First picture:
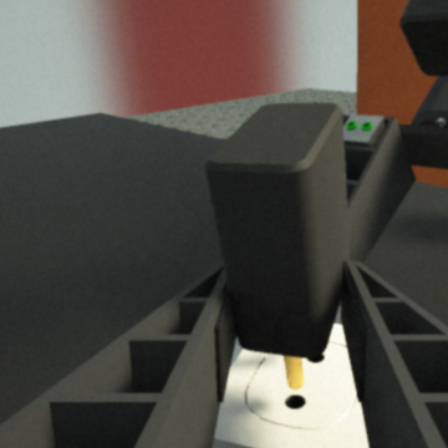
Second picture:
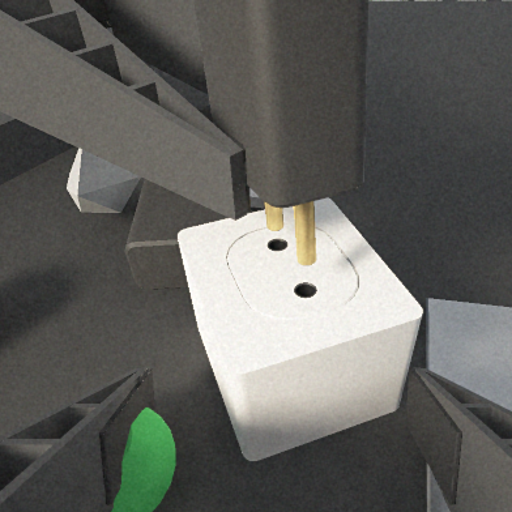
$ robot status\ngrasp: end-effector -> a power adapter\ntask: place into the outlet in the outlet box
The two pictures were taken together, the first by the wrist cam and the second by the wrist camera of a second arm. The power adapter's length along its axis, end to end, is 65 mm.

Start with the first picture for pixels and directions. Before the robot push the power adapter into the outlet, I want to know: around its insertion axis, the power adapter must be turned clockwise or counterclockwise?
Clockwise
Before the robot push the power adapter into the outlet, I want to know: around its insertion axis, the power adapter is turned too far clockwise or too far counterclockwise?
Too far counterclockwise
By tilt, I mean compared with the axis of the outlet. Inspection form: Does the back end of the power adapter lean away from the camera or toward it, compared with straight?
The back end leans 8.2° toward the camera.
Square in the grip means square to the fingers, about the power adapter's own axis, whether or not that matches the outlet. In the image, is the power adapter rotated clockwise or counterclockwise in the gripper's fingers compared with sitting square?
clockwise
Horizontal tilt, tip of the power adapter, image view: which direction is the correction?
Left
